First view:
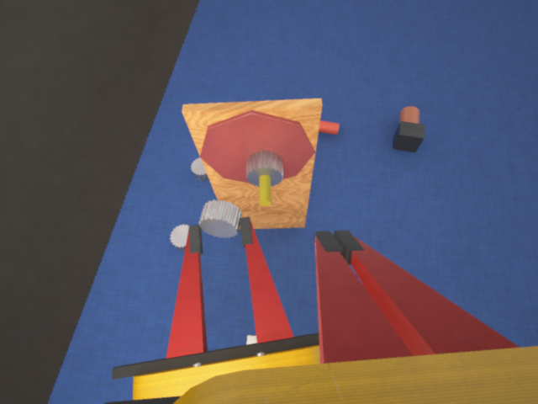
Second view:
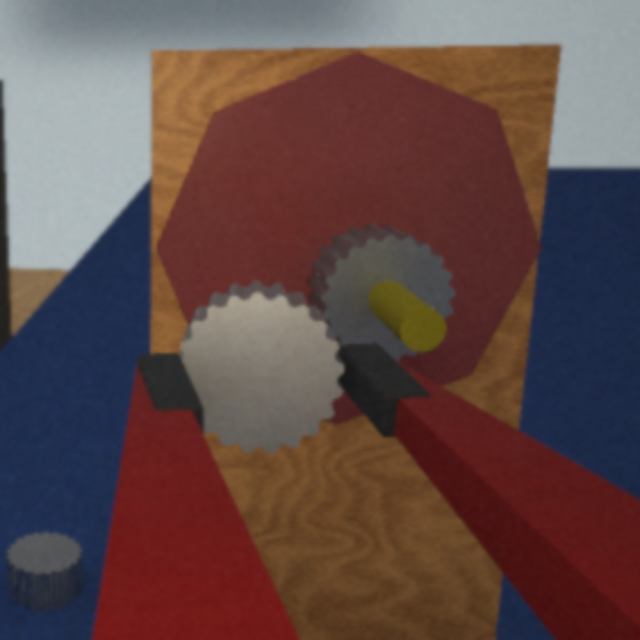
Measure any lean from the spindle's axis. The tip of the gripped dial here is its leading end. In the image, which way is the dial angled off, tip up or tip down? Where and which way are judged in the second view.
Tip down
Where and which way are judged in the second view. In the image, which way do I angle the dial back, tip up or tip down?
Tip up
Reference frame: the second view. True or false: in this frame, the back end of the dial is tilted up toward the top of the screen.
True
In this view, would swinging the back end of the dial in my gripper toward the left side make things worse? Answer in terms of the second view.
Yes
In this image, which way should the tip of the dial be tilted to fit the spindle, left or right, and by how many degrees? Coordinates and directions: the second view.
Left, 8 degrees
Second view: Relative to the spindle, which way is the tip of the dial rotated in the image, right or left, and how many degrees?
Right, 8 degrees
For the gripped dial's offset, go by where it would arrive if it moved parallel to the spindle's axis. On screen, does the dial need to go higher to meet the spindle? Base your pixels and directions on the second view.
Yes
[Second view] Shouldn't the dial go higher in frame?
Yes
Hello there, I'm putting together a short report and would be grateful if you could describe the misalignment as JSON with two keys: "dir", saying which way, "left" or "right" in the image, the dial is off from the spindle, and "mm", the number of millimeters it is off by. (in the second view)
{"dir": "left", "mm": 29.1}
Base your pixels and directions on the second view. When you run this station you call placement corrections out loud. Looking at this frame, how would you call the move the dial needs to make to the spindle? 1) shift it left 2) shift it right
2
